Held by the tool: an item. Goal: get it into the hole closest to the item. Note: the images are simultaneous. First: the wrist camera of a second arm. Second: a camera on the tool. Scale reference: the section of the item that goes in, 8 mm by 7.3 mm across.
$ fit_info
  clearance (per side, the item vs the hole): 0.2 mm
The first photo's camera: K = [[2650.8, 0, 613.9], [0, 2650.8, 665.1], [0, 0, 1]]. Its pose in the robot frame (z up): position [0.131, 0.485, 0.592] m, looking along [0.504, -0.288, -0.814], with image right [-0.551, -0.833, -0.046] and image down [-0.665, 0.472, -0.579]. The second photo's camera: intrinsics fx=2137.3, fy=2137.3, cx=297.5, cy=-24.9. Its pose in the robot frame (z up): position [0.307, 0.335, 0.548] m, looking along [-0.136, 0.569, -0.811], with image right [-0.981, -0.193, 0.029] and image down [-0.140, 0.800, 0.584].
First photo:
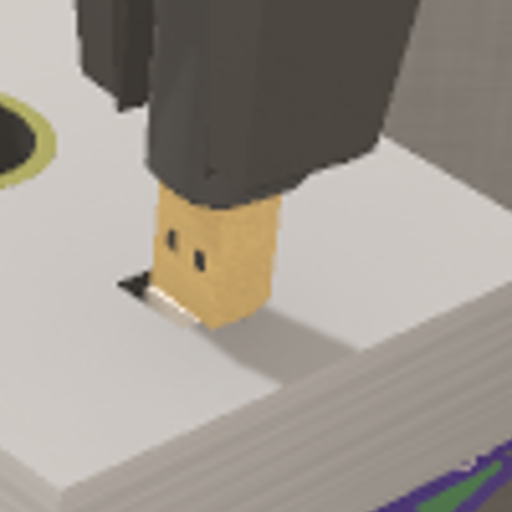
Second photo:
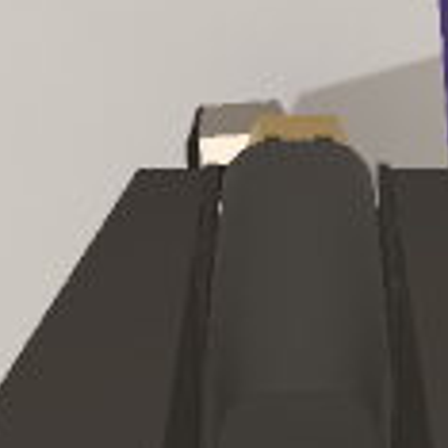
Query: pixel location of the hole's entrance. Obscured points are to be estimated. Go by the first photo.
[182, 292]

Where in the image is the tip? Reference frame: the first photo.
[214, 297]

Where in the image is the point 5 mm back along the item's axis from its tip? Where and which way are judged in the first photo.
[219, 246]

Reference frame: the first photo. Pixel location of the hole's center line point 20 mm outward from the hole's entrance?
[201, 82]

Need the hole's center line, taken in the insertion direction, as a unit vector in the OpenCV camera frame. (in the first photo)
[-0.18, 0.76, 0.63]

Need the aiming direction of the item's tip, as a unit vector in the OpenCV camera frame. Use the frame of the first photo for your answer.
[-0.18, 0.76, 0.63]

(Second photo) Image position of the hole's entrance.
[242, 152]

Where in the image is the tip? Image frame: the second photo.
[297, 160]

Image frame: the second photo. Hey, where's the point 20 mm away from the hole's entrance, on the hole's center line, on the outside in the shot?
[235, 262]

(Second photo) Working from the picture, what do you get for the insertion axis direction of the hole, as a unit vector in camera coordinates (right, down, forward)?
[0.00, -0.28, 0.96]

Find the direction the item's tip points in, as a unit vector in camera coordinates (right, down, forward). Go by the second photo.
[0.00, -0.28, 0.96]

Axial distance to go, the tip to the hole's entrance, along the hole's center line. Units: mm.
1.8 mm

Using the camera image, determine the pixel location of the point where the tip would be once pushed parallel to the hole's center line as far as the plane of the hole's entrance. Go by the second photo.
[297, 151]

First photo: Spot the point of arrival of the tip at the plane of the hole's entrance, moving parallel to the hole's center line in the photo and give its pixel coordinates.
[213, 315]
